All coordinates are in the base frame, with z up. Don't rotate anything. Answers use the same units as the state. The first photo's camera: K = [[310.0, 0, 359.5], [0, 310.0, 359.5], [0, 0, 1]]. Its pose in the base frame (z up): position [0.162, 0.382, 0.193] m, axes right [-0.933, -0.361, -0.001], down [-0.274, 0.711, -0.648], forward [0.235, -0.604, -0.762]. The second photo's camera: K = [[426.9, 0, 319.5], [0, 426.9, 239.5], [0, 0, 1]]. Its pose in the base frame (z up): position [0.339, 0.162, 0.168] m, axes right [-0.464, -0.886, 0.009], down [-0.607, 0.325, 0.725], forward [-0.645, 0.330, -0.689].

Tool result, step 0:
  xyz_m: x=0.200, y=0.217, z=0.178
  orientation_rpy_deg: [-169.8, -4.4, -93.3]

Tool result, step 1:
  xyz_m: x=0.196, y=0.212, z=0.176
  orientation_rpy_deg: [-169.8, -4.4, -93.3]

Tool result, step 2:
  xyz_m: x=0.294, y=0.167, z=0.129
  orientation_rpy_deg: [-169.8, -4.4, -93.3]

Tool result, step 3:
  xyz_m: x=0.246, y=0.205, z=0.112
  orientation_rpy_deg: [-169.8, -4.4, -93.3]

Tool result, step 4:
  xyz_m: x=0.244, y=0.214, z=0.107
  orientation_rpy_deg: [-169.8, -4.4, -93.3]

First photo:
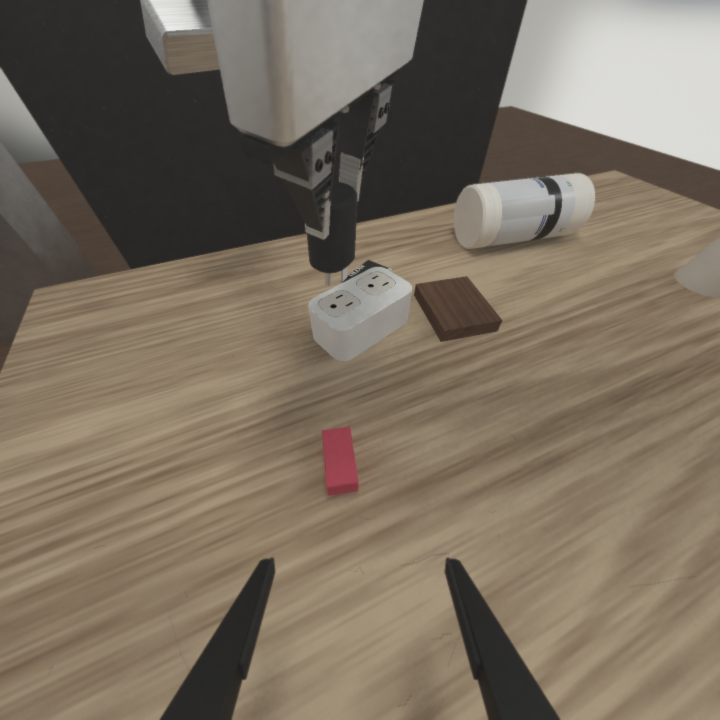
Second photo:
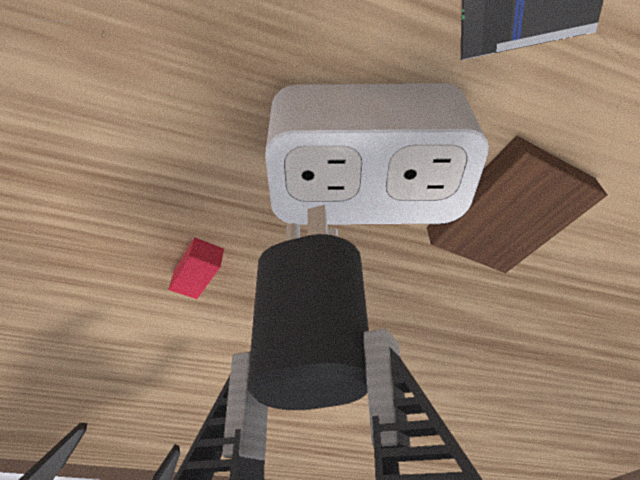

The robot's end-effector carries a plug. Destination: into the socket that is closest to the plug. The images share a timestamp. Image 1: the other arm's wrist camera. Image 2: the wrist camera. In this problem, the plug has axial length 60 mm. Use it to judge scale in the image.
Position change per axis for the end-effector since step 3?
x=-0.002, y=0.009, z=-0.005
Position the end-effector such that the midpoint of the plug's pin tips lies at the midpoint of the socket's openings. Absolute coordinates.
x=0.243, y=0.209, z=0.082
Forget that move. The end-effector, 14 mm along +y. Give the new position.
x=0.244, y=0.228, z=0.107
